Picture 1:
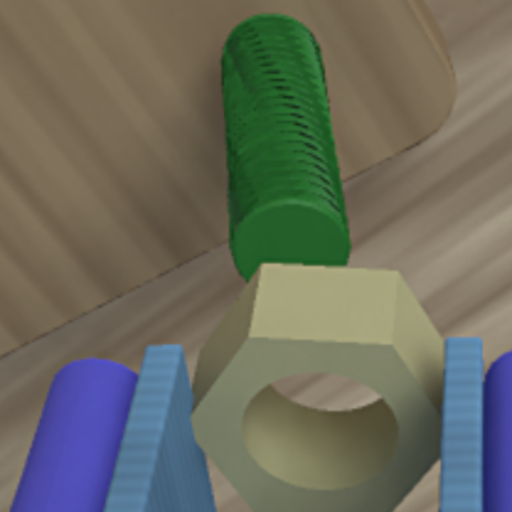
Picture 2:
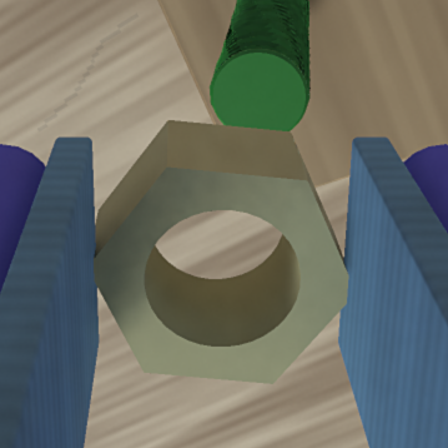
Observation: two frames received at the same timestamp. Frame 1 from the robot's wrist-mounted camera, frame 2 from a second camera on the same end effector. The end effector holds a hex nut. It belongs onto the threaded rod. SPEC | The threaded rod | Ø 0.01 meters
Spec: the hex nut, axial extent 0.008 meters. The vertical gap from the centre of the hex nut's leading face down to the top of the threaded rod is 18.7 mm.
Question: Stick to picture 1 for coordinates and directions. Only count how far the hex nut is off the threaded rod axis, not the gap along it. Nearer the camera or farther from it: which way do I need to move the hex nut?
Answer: Farther from it.

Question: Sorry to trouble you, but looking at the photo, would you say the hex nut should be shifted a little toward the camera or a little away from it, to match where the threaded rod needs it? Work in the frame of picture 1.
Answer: away

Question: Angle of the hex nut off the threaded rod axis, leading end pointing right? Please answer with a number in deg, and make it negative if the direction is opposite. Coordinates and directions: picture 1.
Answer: +9

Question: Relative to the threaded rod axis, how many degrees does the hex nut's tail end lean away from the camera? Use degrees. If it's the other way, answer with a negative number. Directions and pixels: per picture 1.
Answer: +1
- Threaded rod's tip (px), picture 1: (291, 251)
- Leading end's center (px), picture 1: (330, 354)
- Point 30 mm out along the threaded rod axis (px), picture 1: (315, 494)
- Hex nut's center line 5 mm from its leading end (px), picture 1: (324, 399)
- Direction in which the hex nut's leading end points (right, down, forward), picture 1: [-0.03, -0.65, 0.76]
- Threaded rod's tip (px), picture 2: (258, 96)
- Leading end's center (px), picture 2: (216, 219)
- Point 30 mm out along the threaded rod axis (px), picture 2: (232, 268)
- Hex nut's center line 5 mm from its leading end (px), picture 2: (219, 253)
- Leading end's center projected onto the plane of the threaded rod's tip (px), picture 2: (236, 124)
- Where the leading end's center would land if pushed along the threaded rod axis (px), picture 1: (313, 216)
